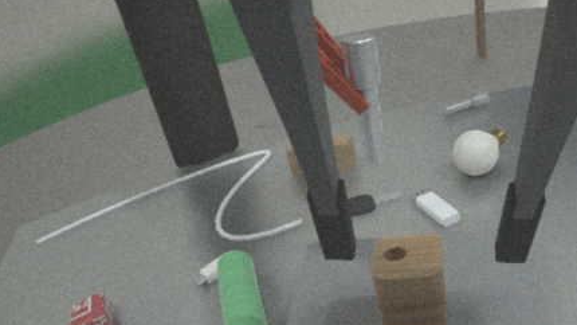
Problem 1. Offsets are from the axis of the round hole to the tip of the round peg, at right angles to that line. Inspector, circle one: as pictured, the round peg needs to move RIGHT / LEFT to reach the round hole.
Right
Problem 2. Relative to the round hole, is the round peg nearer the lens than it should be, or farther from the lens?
Nearer
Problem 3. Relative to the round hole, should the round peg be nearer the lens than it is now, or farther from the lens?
Farther
